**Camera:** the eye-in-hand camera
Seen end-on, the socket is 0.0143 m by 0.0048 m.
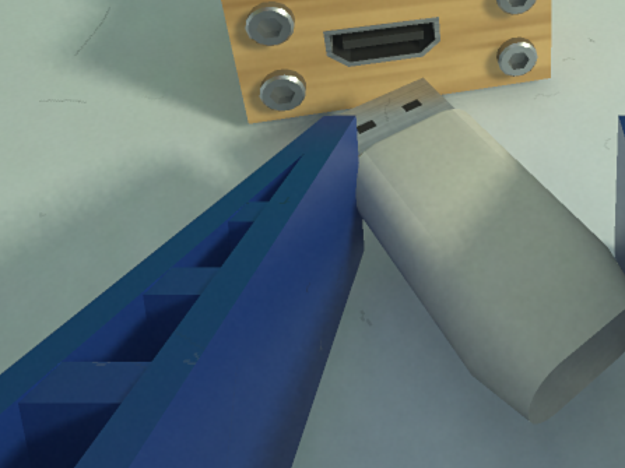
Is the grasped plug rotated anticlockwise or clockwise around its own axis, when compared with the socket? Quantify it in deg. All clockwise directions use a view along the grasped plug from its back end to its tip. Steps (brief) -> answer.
Across its tip, its midline runs from (322, 135) to (423, 90)
Matched to the socket, that would run from (322, 135) to (423, 90)
So it's rolled about 0°
Answer: 0°

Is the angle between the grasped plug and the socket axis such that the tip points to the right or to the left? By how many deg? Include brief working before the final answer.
Tip at (374, 111)
30 mm back along its center line: (519, 278)
If it were straight, that would be at (384, 330)
The difference has a component of 141.5 px to the right
At about 11.14 px/mm, that's 141.5 / 11.14 = 12.7 mm
Its back end leans asin(12.7 / 30) = 25° that way, so its tip points to the left
Answer: left, 25°

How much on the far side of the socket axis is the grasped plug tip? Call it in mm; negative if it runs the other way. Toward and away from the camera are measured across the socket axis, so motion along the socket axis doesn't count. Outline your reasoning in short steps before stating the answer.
Tip at (374, 111), socket at (384, 43)
Gap along the axis ≈ 11.3 mm
Pushed straight in, it lands at (372, 61)
Its miss has a component of 17.7 px further from the camera
Scale that way ≈ 5.97 px/mm
Offset = 17.7 / 5.97 = 3.0 mm
Answer: 3.0

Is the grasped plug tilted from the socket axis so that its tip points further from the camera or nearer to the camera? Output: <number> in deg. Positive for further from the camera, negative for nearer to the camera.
-1

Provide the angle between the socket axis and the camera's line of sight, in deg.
32°
